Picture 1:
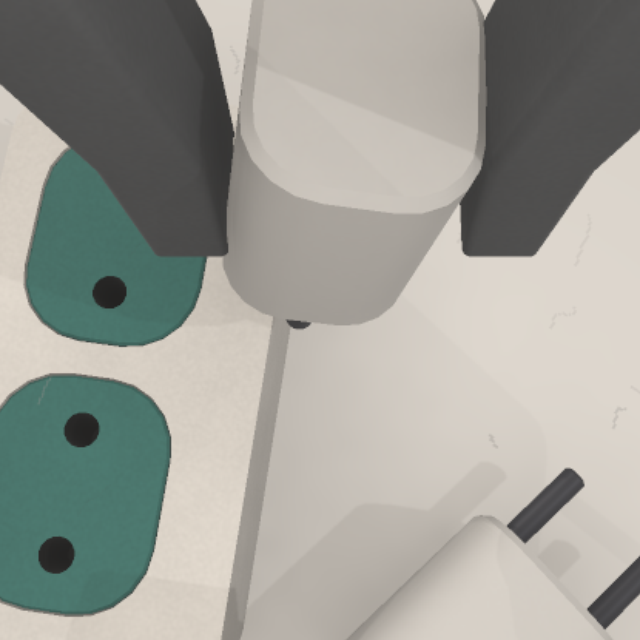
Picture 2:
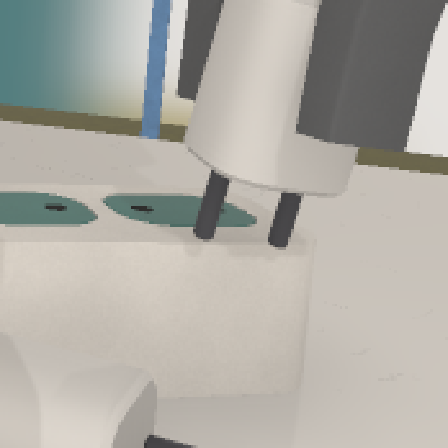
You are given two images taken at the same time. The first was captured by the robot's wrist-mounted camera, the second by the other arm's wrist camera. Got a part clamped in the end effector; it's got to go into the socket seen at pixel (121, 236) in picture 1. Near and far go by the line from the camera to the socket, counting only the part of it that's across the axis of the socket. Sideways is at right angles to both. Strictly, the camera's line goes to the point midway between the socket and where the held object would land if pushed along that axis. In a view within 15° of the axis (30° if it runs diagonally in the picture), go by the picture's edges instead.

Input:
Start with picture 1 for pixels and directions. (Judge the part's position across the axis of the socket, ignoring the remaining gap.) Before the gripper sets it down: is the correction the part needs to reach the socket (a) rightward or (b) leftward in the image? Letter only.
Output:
b
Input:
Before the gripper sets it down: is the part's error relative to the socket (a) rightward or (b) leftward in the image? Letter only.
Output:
a
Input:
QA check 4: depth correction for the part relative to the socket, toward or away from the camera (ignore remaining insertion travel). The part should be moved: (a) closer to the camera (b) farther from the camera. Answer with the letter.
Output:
b
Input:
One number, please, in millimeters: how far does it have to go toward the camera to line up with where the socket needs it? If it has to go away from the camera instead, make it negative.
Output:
-16.9 mm
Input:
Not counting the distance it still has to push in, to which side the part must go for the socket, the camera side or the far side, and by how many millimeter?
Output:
To the far side, 16.9 mm.
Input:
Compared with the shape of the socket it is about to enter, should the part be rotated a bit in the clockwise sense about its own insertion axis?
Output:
Yes
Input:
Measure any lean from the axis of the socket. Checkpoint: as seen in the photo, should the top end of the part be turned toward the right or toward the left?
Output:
left
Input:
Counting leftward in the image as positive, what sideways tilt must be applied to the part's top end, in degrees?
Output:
11°
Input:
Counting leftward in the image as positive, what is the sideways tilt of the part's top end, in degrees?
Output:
-11°
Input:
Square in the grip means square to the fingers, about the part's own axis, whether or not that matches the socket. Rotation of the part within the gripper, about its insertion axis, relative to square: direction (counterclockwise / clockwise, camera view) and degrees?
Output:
clockwise, 4°
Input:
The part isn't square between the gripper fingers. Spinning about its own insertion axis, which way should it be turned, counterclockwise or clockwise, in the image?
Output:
counterclockwise
